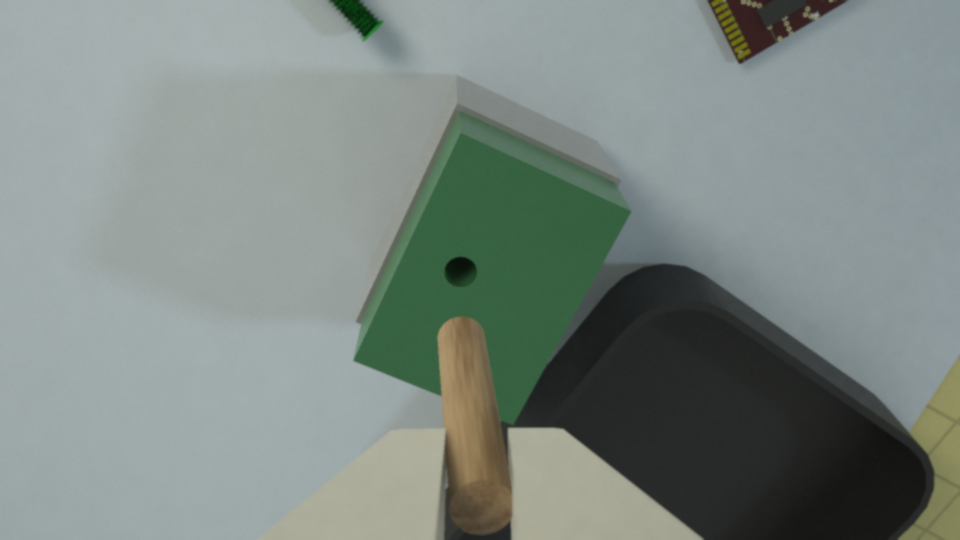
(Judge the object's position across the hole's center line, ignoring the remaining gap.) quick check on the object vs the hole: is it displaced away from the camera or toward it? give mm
toward the camera, 19 mm

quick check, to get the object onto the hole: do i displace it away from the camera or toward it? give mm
away from the camera, 19 mm

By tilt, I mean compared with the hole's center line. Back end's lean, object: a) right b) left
a
